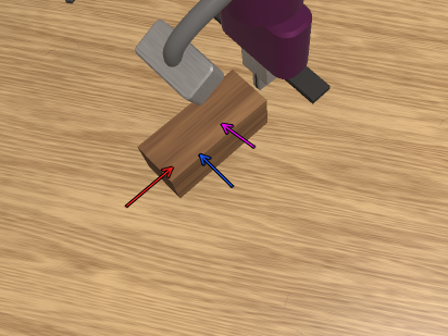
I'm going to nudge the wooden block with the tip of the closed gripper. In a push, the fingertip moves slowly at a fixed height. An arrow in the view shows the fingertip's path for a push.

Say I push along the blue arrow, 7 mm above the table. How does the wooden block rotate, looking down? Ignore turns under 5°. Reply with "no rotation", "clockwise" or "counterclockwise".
clockwise
